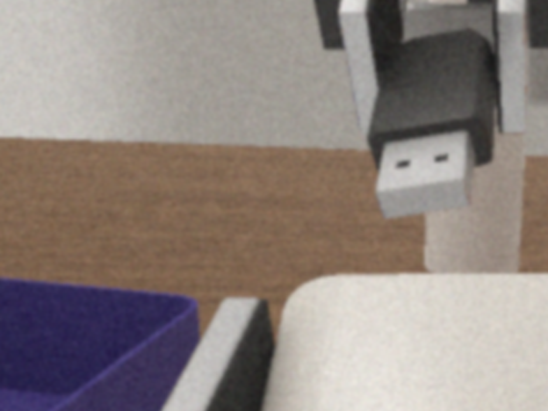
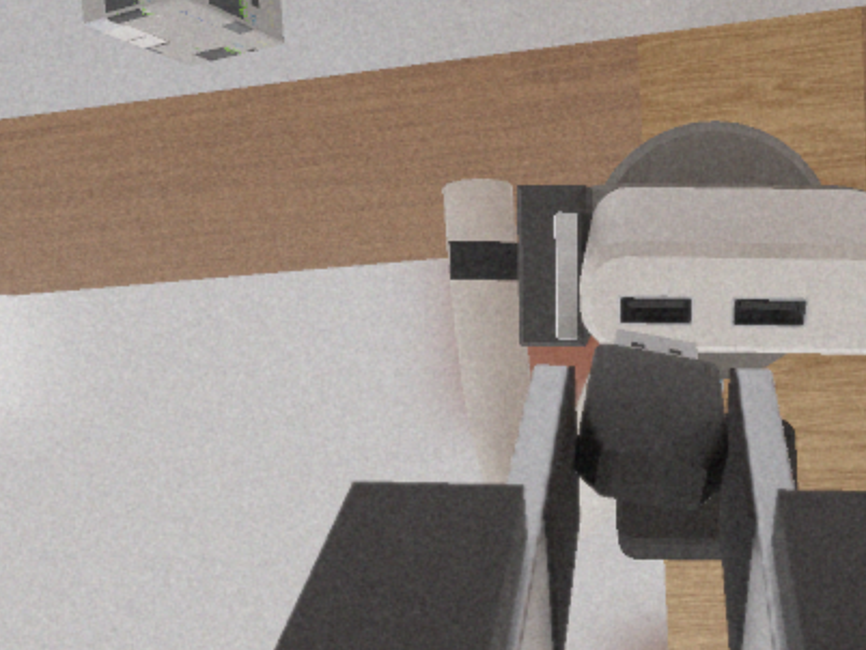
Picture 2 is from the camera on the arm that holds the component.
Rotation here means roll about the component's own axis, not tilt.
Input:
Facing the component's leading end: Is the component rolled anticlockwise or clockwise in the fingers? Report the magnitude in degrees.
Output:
Anticlockwise, 10°
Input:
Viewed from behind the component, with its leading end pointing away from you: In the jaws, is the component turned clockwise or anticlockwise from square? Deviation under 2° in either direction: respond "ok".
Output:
Clockwise
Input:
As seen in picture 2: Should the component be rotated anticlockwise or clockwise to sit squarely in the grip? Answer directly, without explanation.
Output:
Anticlockwise
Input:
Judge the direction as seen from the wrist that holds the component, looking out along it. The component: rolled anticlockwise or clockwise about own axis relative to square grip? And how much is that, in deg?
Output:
Clockwise, 10°
